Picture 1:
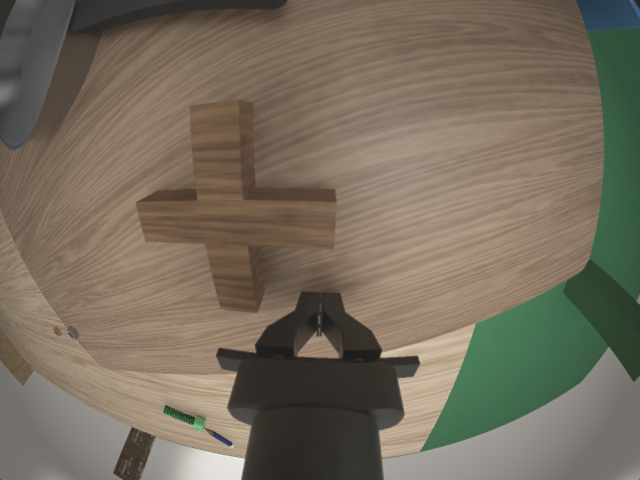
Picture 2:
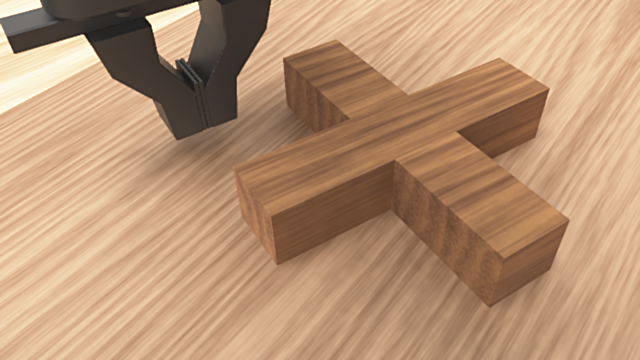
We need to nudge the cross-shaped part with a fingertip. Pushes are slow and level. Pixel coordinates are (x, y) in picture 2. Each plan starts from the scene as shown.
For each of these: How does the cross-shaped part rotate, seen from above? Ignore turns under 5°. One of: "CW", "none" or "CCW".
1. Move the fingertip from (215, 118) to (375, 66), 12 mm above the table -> CW
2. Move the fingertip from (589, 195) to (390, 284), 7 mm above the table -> CW
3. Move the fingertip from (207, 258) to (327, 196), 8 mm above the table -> none
